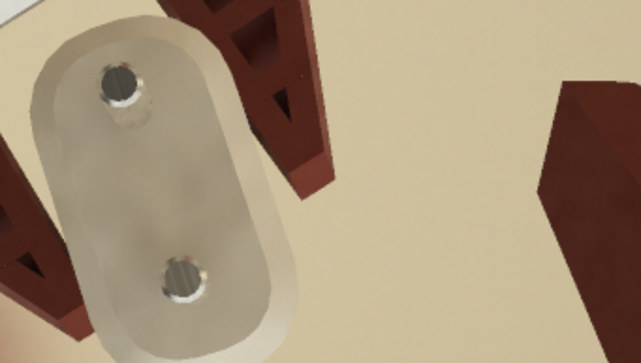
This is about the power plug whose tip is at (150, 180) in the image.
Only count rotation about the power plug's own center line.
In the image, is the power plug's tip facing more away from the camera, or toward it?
Toward
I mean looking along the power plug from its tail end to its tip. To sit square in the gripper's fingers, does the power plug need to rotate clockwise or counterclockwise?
Clockwise
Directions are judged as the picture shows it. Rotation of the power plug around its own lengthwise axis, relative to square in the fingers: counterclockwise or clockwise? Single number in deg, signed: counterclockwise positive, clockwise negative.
-15
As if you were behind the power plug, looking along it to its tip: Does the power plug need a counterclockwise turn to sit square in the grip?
No
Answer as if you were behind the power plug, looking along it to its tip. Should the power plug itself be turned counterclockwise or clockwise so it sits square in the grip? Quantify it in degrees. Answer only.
Clockwise, 15 degrees
